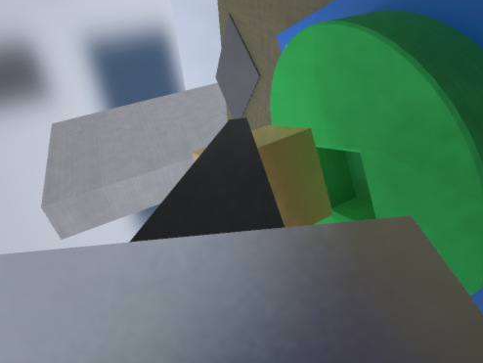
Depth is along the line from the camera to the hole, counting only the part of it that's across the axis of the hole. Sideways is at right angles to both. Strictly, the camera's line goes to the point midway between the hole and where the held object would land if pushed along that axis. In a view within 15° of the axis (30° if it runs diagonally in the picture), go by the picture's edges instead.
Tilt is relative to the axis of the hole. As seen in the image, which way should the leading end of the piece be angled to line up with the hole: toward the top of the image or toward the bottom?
bottom
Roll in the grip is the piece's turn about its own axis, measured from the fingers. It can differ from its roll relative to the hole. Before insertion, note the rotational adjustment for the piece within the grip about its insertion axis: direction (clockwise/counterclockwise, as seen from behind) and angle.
Clockwise, 19°
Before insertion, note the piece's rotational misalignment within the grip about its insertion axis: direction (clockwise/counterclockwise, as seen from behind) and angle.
Counterclockwise, 19°
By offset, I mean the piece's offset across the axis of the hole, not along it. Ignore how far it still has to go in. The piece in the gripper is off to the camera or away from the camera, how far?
To the camera, 16.3 mm.
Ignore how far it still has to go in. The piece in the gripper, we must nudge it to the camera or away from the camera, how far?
Away from the camera, 16.3 mm.
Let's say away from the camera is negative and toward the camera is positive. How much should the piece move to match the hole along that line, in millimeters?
-16.3 mm
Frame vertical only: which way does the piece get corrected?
Toward the bottom
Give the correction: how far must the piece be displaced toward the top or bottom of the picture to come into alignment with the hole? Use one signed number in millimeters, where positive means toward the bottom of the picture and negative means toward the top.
+14.1 mm
